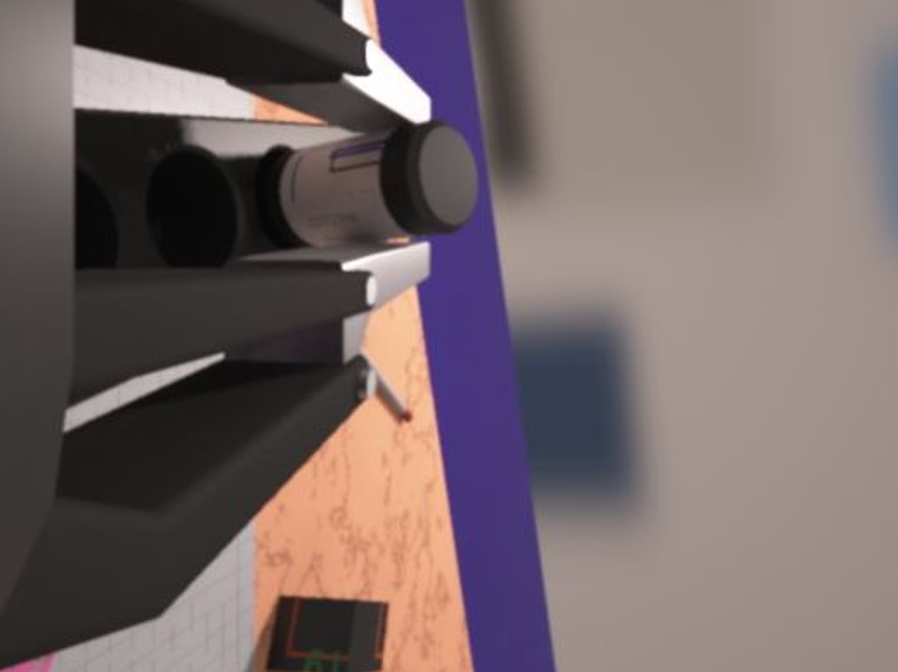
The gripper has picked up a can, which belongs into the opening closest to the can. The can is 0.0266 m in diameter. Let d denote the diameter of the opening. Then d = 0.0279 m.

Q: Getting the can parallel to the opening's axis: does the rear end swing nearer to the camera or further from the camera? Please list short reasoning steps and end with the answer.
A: If it were straight, the can would be seen about 59° from end-on
It's seen about 42° from end-on
Its rear end leans 59 - 42 = 17° nearer to the camera, so its leading end points further from the camera
Answer: Further
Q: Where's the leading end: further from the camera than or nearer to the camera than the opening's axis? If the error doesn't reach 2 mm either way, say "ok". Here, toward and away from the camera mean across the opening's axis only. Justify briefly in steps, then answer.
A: Leading end at (302, 199), opening at (289, 199)
Gap along the axis ≈ 3.5 mm
Pushed straight in, it lands at (290, 200)
Its miss has a component of 1.4 px further from the camera
Scale that way ≈ 2.04 px/mm
Offset = 1.4 / 2.04 = 0.7 mm
Answer: ok
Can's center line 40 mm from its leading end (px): (418, 180)
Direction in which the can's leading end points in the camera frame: [-0.84, 0.10, 0.53]
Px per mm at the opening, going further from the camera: 2.0
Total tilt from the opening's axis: 17°
